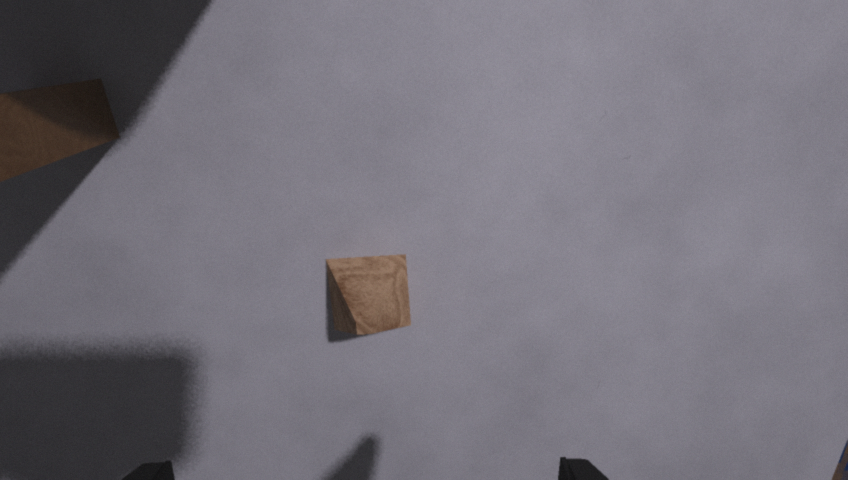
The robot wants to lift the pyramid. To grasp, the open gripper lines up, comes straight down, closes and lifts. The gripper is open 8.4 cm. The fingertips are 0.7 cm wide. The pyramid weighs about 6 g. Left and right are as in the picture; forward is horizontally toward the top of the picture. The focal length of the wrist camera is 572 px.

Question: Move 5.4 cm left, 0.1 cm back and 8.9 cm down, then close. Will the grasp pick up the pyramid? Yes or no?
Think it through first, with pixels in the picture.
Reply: Open fingertips: [119, 298] and [352, 297]
Their height above the table: 1.2 cm
Way in: a finger hits the pyramid at [356, 324].
Answer: No

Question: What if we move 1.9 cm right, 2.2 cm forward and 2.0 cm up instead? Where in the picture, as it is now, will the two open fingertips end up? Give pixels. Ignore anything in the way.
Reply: [218, 453] and [702, 448]
